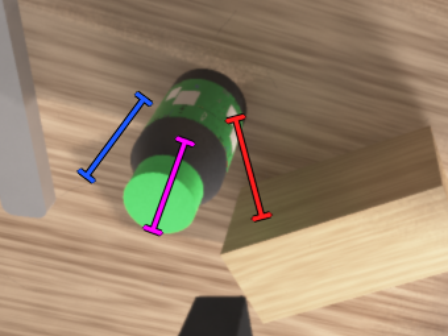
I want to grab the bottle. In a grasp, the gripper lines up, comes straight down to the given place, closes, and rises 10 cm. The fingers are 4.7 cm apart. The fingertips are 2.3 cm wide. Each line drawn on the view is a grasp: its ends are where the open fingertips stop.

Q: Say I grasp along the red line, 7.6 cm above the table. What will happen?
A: The fingers miss it, and close on air.
